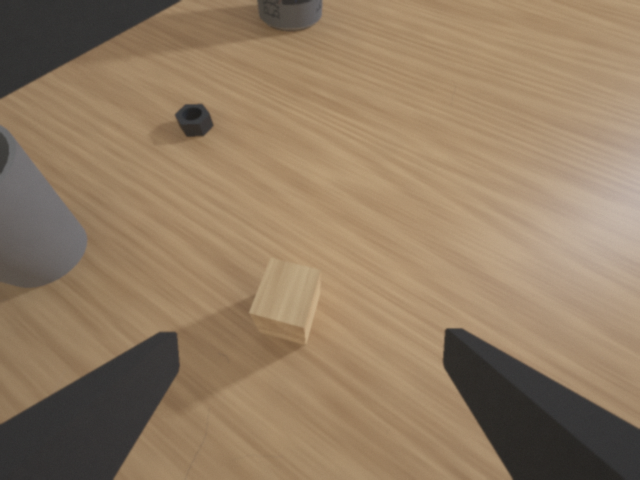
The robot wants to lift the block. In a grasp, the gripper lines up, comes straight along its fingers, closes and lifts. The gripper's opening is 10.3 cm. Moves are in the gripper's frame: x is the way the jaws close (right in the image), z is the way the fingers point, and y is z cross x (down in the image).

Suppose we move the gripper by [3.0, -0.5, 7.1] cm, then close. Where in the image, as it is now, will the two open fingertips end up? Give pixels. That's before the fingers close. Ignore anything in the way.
[275, 281] and [445, 280]

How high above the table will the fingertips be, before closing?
1.6 cm

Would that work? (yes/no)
no
